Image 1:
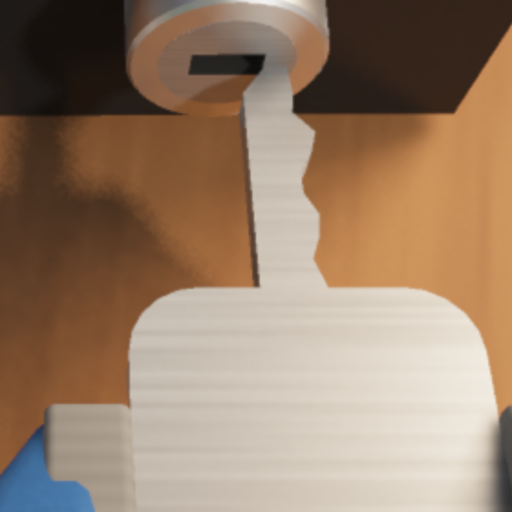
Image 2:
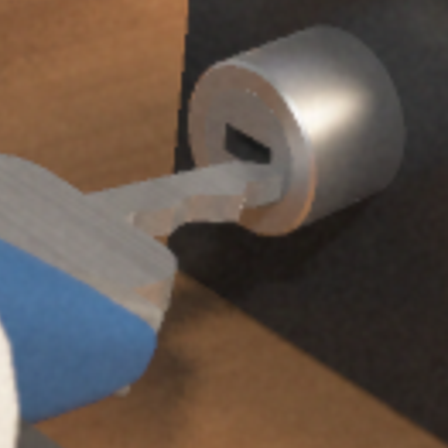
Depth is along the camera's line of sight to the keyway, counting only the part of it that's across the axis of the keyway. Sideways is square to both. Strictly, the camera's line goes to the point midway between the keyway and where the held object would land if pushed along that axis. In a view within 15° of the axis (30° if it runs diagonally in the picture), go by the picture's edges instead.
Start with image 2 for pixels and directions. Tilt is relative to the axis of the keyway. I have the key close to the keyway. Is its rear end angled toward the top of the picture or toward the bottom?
Top
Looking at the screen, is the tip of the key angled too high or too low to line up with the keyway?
Too low
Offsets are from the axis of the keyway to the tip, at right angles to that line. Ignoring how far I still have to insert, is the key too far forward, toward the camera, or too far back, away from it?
It's too far forward.
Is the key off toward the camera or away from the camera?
toward the camera
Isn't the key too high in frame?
No
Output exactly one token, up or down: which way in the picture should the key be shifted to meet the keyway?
up
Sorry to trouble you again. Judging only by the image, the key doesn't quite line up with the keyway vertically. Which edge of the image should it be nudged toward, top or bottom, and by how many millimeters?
Top, 3.9 mm
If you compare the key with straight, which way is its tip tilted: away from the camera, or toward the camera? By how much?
Away from the camera, 5 degrees
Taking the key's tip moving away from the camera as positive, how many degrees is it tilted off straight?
5°
